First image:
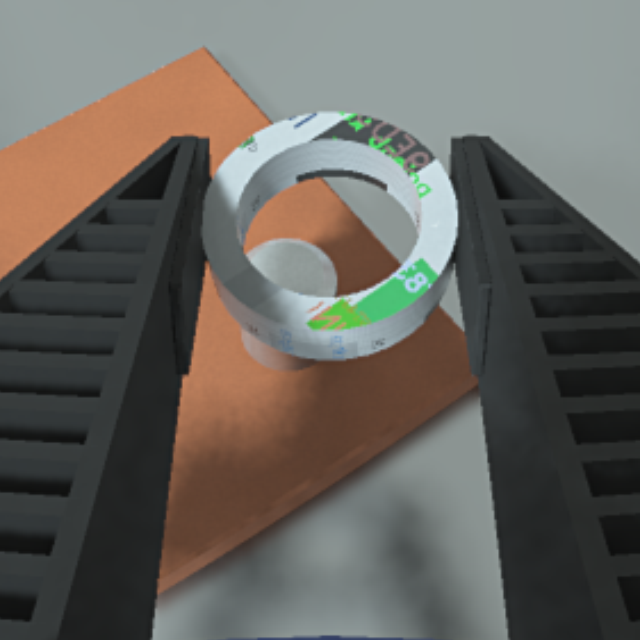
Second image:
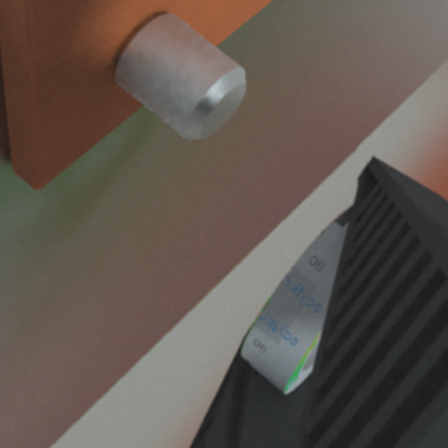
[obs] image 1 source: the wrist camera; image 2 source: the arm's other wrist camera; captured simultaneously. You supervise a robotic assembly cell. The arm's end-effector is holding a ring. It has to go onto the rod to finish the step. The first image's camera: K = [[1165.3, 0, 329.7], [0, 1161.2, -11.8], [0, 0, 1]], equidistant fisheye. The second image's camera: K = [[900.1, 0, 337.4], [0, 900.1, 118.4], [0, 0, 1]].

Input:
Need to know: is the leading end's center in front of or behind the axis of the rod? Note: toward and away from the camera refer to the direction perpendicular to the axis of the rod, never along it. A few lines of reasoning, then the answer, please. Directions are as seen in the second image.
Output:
The second image: leading end at (305,277), rod at (223,110)
The first image: leading end at (331,250), rod at (285,274)
Let g be the gap along the axis, d the offset away from the second image's camera, and s the offset downward in the second image
s ≈ 12.6 mm
In the second image it looks 25.8 mm out along the axis: 0.96 g + 0.28 d - 0.01 s = 25.8
In the first image it looks 2.6 mm out along the axis: 0.52 g + 0.74 d - 0.42 s = 2.6
Solving: g = 30.1 mm, d = -10.5 mm
=> in front
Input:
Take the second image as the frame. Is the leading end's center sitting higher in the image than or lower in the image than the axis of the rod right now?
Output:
lower
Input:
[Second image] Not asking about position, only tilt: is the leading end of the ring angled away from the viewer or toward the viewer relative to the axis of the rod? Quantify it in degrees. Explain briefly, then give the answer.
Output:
If it were straight, the ring would be seen about 85° from end-on
It's seen about 81° from end-on
Its back end leans 85 - 81 = 4° toward the viewer, so its leading end points away from the viewer
=> away, 4°
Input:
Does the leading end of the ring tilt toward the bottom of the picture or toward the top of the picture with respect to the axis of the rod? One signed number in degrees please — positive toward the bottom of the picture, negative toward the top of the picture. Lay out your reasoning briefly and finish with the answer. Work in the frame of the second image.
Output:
Leading end at (305,277)
10 mm back along its center line: (356,318)
If it were straight, that would be at (356,319)
The difference has a component of 1.1 px toward the top of the picture
At about 6.68 px/mm, that's 1.1 / 6.68 = 0.2 mm
Its back end leans asin(0.2 / 10) = 1° that way, so its leading end points toward the bottom of the picture
=> +1
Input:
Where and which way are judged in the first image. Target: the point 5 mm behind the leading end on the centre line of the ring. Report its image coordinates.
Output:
(330,229)
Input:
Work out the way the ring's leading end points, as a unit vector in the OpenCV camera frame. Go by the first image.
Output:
[0.04, 0.67, 0.74]
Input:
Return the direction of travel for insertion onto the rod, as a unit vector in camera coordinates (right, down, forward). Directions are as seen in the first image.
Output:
[0.00, 0.71, 0.70]
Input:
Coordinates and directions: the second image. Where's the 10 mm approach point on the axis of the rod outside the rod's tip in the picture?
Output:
(268,146)
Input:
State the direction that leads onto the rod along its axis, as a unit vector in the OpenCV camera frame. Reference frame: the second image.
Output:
[-0.78, -0.60, 0.17]
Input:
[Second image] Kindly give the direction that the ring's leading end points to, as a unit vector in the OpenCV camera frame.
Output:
[-0.78, -0.58, 0.24]
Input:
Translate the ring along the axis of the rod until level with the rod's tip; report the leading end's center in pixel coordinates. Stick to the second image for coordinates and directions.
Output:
(161,158)
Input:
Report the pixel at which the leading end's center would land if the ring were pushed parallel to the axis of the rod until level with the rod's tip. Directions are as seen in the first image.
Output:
(331,359)
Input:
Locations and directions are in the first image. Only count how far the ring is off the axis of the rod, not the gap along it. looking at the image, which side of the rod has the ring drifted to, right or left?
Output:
right
